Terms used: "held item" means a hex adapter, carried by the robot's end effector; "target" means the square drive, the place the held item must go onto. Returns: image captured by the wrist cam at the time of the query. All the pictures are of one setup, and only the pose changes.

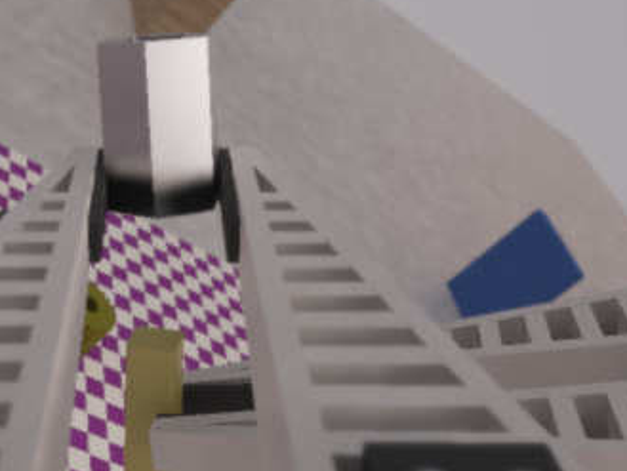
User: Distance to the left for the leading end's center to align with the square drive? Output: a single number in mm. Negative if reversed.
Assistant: 1.1
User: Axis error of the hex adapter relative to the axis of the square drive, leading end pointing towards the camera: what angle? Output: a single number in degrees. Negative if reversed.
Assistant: 5
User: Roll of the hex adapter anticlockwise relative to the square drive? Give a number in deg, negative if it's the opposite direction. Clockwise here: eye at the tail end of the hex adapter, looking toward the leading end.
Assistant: 4
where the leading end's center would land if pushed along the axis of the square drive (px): [161, 335]

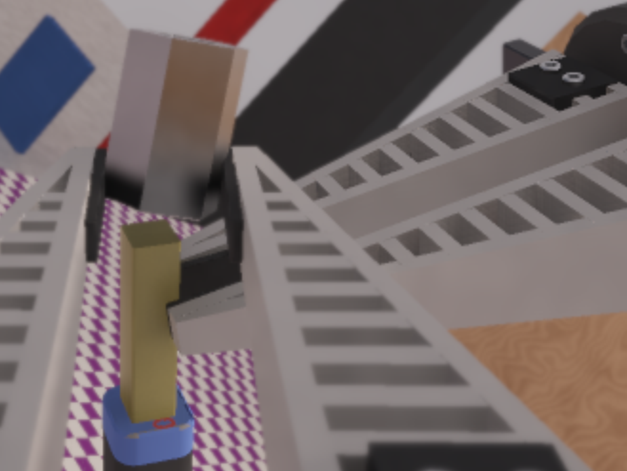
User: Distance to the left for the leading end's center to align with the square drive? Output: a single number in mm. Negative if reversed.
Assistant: 1.4
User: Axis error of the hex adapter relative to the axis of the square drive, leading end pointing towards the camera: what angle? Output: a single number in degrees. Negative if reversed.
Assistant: 16
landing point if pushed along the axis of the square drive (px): [157, 241]

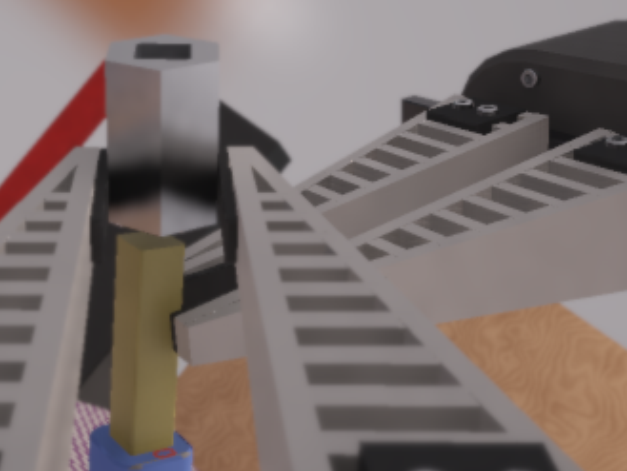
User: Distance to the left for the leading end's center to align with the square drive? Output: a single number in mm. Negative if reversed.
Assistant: 2.0
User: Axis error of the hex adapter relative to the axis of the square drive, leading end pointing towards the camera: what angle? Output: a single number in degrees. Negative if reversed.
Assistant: -9
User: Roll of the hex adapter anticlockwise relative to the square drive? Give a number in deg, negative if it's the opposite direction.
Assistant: -32
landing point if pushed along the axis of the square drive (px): [162, 235]

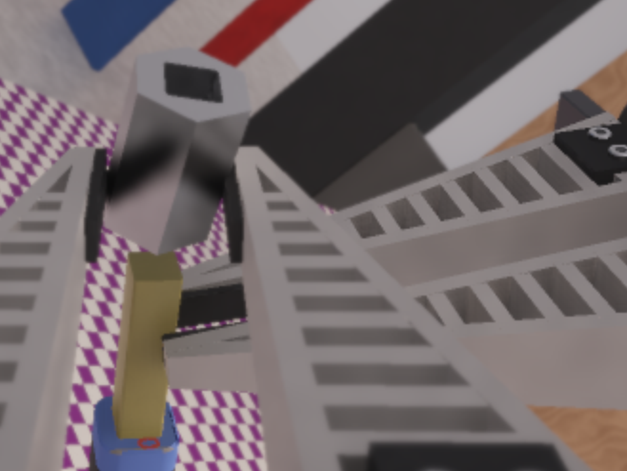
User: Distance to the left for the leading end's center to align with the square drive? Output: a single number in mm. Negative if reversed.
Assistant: -1.3
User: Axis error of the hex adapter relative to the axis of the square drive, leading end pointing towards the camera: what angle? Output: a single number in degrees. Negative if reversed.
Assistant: -8
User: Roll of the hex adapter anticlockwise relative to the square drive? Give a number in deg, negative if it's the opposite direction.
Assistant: -6
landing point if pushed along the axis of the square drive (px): [149, 259]

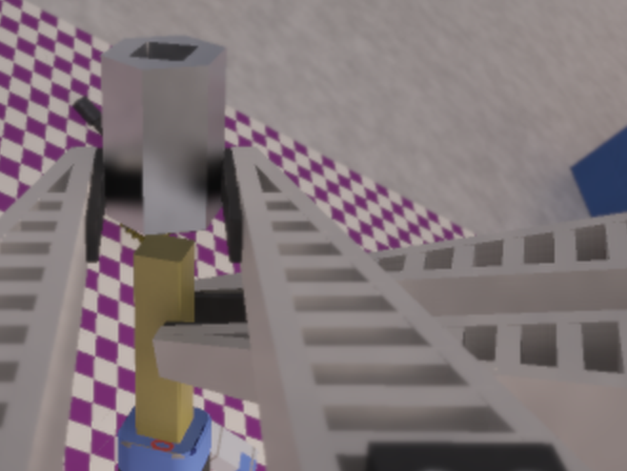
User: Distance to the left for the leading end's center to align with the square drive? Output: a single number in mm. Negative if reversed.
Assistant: 0.0
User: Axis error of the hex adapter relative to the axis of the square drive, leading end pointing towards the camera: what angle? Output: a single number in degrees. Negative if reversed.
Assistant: 0
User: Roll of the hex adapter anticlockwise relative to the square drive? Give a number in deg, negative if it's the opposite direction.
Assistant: 0
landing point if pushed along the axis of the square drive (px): [164, 247]

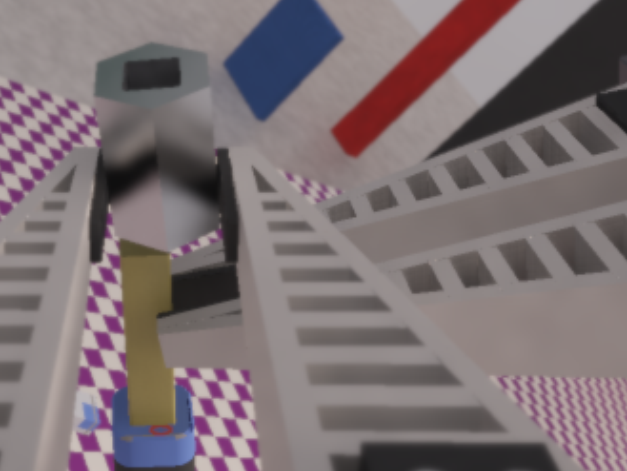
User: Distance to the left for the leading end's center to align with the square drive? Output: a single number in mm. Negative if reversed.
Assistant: 4.5
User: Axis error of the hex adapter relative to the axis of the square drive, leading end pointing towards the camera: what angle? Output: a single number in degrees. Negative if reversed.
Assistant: -9
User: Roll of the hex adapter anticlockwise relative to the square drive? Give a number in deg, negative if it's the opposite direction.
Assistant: -3
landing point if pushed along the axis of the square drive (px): [168, 241]

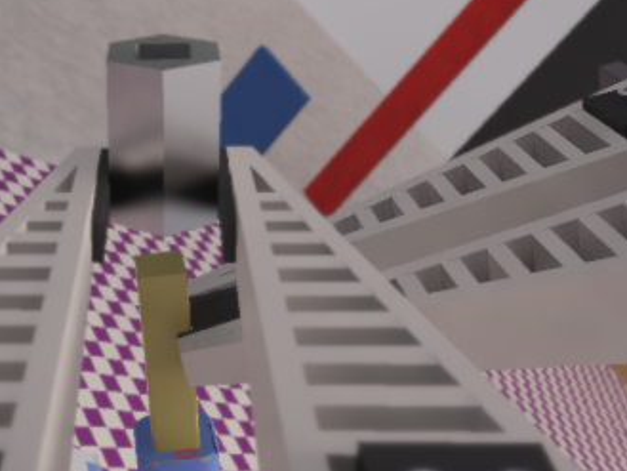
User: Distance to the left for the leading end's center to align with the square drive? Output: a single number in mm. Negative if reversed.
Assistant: 1.5
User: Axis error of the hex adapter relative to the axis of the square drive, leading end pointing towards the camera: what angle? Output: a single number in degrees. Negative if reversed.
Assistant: 0
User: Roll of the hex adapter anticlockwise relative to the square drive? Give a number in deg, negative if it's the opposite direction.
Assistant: -6
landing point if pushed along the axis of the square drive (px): [168, 269]

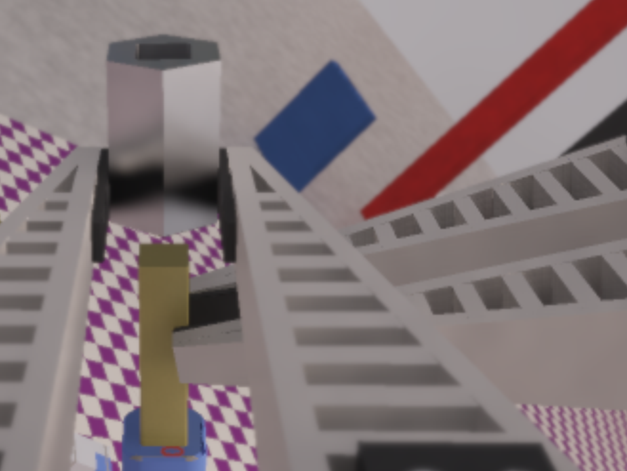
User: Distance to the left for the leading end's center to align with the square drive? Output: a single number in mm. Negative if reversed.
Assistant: 0.0
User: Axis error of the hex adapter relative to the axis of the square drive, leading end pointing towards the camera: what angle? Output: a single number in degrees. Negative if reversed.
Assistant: 0
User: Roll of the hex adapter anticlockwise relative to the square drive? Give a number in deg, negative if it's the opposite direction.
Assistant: 0
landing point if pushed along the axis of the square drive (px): [163, 254]
